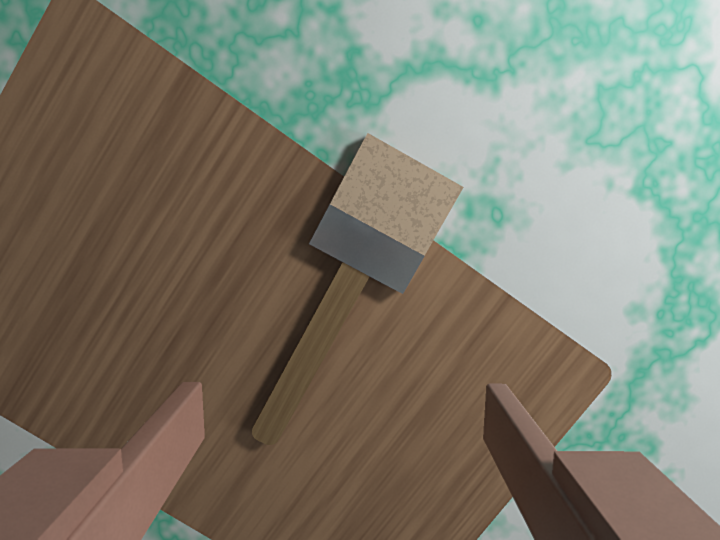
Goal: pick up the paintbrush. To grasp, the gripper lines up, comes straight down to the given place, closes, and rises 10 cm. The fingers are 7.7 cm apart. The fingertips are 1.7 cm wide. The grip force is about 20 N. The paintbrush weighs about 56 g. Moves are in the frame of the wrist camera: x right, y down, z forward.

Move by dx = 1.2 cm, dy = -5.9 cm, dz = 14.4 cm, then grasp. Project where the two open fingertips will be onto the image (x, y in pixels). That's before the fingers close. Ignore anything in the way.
[308, 234] and [437, 236]

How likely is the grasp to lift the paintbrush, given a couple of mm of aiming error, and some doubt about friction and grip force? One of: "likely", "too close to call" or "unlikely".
unlikely
